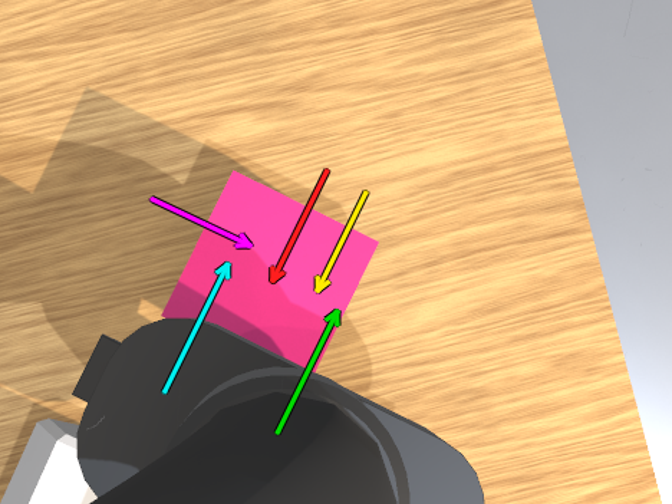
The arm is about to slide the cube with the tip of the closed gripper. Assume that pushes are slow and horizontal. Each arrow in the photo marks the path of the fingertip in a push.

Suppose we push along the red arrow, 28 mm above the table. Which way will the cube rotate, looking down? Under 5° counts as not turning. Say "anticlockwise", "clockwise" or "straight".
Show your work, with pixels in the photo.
The push goes from [326, 170] to [272, 280].
In the photo, it goes mostly down.
The center of mass is at [270, 281].
The push's line passes through the center of mass.
Pushing down, through the center of mass, slides it with almost no turn.
Answer: straight
